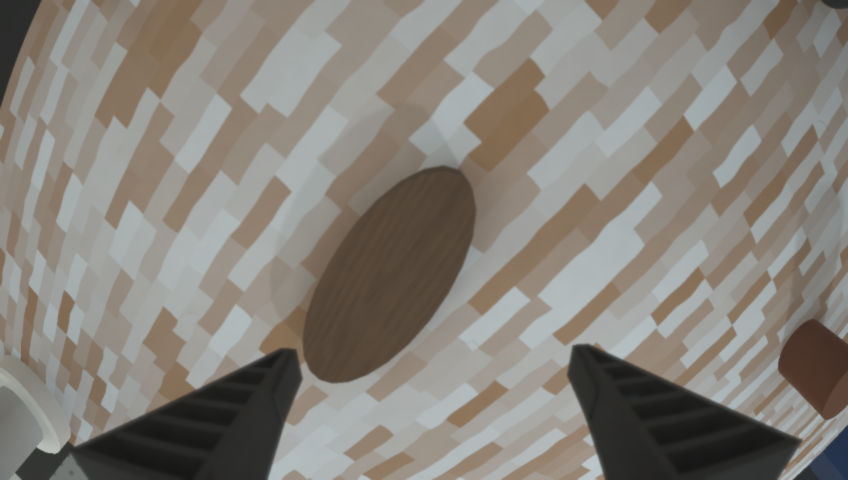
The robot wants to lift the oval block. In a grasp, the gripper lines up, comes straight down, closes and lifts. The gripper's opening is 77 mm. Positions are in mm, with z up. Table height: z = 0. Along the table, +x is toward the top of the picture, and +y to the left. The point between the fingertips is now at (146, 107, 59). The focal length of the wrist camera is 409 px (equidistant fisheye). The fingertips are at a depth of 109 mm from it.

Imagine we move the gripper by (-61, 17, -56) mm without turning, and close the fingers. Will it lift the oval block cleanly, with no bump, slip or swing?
No.
